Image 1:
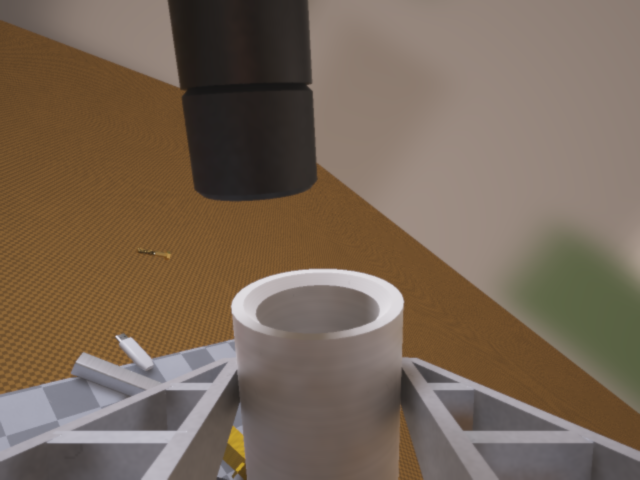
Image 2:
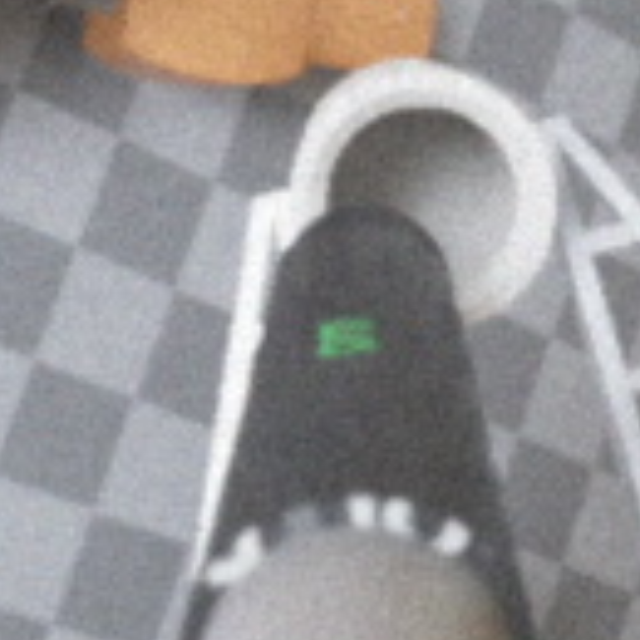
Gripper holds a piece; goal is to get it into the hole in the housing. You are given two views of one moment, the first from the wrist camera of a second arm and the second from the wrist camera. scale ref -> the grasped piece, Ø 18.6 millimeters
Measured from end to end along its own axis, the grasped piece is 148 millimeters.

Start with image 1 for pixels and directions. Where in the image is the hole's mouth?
(317, 297)
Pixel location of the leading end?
(257, 189)
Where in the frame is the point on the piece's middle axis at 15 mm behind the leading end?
(247, 85)
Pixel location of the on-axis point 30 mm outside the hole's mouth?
(312, 123)
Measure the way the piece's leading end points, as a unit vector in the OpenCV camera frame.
[0.05, 0.95, 0.31]
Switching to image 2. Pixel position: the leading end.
(363, 290)
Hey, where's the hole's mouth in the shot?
(422, 203)
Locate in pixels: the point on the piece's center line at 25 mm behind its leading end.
(362, 338)
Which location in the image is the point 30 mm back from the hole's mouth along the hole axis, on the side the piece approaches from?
(434, 231)
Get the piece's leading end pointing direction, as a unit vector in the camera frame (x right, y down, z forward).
[0.00, -0.13, 0.99]
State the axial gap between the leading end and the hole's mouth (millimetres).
20.5
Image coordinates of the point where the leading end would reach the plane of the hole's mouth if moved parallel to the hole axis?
(361, 266)
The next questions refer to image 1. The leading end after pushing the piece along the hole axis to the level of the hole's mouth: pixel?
(265, 311)
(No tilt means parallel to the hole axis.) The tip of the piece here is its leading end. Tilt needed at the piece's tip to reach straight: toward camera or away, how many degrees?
Toward, 2°
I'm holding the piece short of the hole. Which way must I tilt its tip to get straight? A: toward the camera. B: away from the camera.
A
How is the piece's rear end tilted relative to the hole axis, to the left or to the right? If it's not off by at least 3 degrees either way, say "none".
none
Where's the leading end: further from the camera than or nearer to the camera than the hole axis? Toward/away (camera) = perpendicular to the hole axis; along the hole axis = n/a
nearer
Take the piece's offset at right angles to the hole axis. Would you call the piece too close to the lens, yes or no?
Yes
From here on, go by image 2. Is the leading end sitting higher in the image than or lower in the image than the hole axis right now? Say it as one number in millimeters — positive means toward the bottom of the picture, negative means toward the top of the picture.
+7.2
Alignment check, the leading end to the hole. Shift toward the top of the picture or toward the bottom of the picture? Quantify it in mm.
7.2 mm up
